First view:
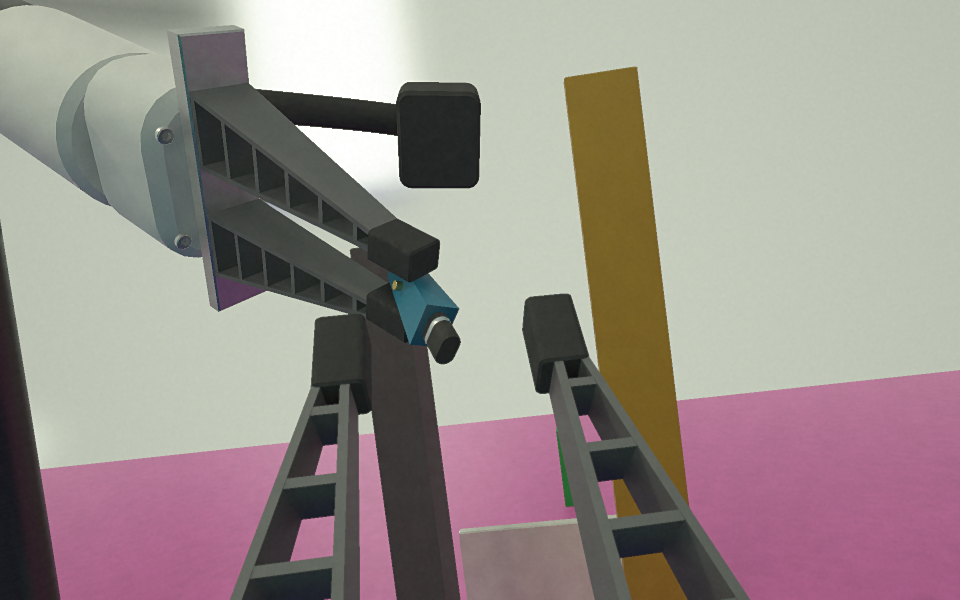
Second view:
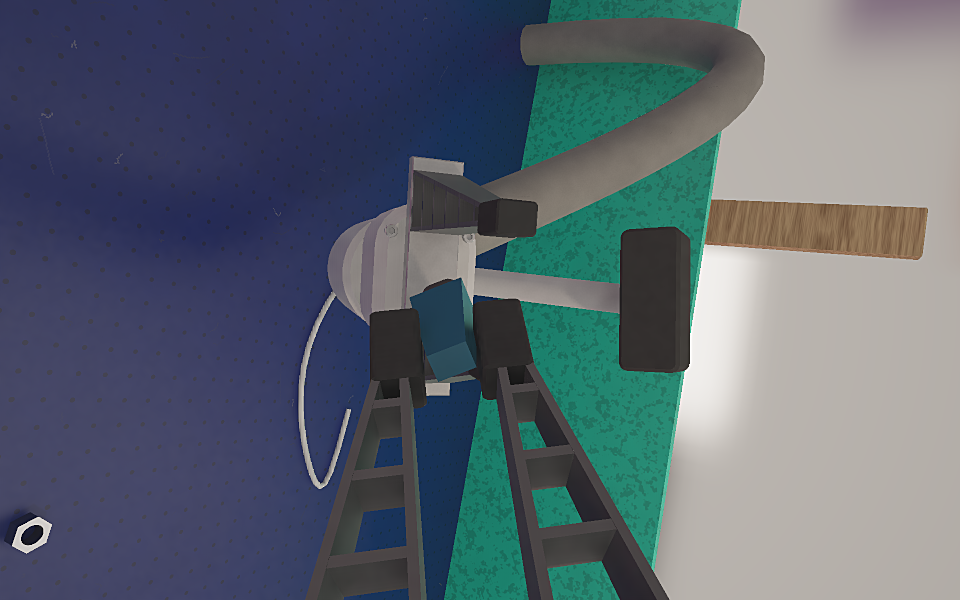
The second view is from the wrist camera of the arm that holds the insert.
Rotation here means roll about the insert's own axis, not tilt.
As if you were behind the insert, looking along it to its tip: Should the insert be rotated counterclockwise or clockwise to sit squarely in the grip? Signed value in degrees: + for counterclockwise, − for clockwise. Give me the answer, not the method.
-17
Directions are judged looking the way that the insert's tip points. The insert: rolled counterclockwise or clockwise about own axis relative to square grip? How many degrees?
Counterclockwise, 17°
